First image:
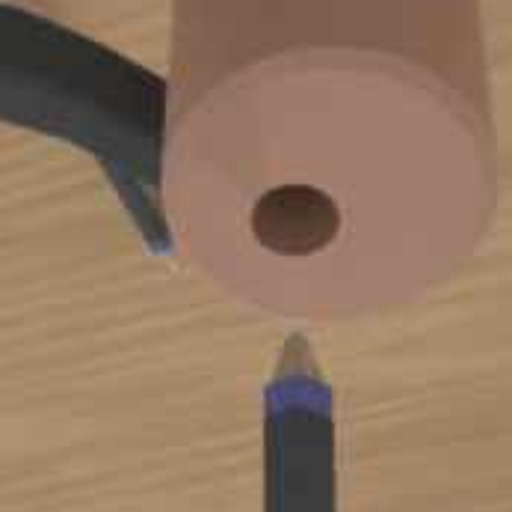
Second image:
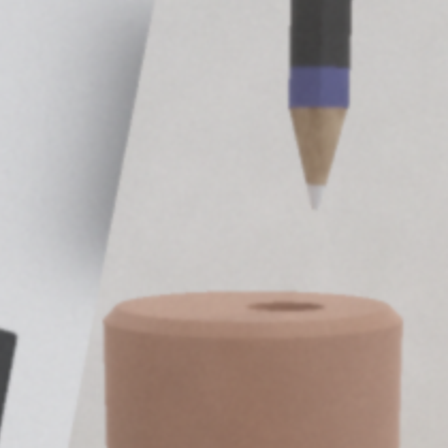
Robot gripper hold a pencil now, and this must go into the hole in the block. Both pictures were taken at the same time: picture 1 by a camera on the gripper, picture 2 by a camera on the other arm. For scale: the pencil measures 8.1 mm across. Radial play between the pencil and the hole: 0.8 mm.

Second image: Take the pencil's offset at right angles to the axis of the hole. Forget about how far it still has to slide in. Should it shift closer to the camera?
Yes
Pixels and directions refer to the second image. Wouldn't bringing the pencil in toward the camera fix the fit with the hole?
Yes
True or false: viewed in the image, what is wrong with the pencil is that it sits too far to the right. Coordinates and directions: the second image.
True
